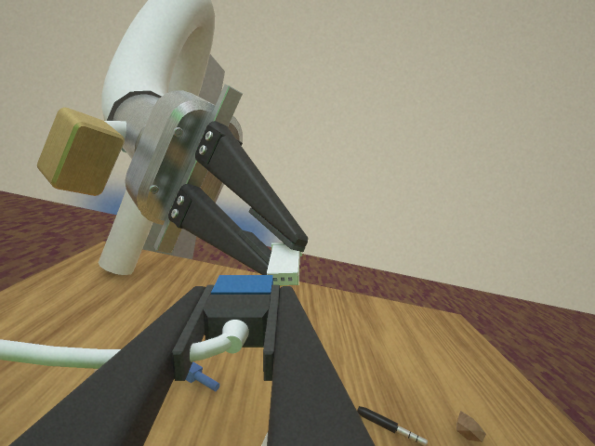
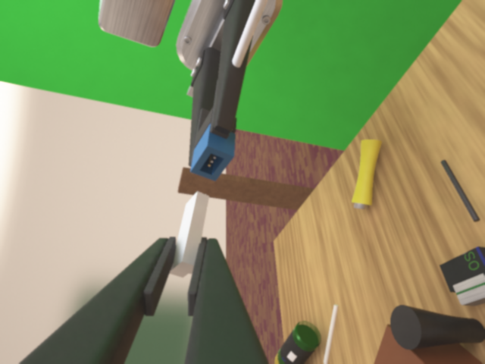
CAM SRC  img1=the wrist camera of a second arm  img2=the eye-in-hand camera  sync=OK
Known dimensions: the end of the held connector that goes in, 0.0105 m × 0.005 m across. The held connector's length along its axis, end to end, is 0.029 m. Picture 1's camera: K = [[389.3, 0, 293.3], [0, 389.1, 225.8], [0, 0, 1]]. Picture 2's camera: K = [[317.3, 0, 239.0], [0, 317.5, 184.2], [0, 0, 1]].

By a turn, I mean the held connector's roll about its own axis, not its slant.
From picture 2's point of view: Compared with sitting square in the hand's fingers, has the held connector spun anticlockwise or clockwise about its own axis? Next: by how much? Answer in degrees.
clockwise, 29 deg
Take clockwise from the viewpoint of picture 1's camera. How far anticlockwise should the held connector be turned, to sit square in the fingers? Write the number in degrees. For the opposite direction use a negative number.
-29
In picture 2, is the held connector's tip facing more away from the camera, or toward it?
away
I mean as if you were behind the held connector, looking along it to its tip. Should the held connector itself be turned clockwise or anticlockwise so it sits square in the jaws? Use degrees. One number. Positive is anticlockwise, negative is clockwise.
29
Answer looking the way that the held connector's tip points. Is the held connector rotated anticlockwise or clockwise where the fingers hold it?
clockwise
